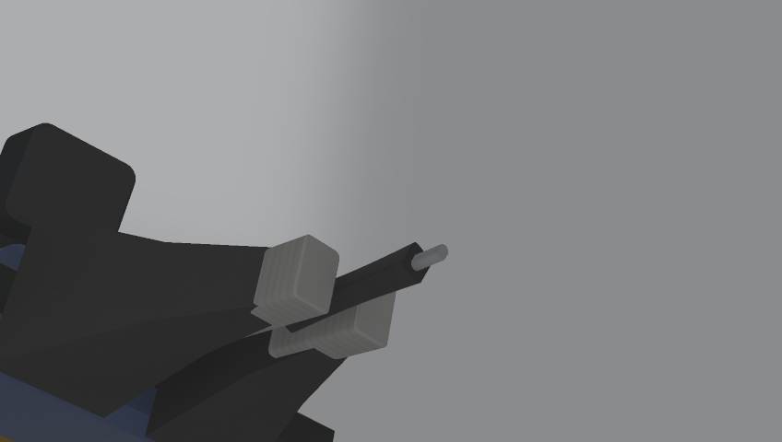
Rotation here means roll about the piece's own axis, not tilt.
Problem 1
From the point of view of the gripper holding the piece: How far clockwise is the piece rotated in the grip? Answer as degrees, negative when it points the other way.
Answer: -23.8

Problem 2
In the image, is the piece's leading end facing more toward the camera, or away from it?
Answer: Toward
